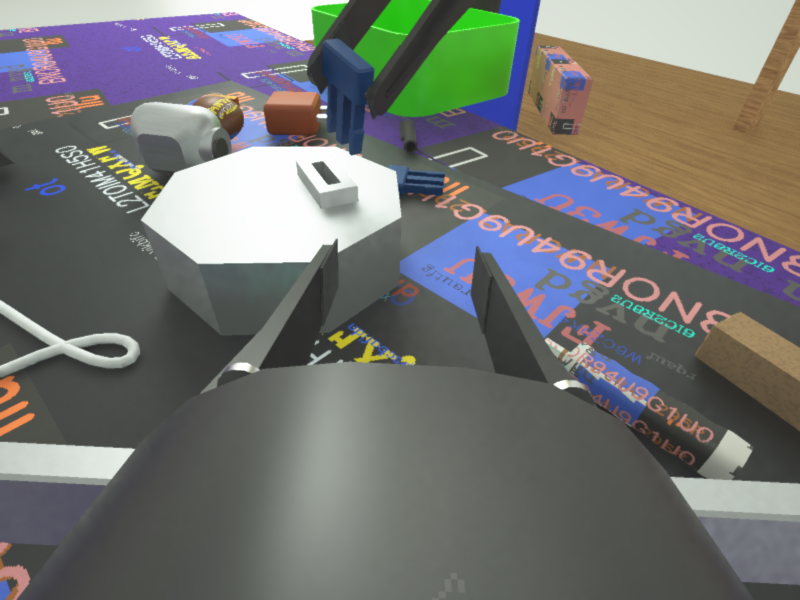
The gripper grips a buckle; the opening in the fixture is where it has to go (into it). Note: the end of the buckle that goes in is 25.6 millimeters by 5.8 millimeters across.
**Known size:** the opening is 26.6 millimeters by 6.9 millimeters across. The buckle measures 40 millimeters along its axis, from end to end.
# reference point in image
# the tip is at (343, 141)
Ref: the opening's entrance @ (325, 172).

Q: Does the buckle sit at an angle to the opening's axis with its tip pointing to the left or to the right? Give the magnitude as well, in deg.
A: Left, 5°
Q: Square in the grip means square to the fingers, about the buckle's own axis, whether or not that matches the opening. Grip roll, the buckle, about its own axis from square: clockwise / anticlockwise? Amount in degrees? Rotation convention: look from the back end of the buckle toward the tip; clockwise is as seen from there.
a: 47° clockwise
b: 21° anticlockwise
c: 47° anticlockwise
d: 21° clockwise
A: d
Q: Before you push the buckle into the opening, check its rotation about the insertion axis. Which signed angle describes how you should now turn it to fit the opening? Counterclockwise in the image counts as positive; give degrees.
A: -10°
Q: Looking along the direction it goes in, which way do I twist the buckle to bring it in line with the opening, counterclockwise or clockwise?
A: Twist it 10° clockwise.
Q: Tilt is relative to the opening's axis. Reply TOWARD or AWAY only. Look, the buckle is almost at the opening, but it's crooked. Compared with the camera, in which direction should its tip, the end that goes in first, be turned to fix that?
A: TOWARD
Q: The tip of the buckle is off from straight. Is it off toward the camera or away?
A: away
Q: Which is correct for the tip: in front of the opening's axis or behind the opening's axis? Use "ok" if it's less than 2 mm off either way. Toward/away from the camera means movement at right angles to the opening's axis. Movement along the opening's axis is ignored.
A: Behind
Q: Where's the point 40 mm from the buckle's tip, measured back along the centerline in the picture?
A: (348, 53)
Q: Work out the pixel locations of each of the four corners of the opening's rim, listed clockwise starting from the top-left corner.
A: (310, 162), (323, 160), (341, 182), (327, 185)
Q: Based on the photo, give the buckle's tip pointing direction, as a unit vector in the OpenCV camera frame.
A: [-0.14, 0.63, 0.76]
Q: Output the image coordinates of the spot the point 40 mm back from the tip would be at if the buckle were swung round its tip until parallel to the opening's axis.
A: (338, 47)
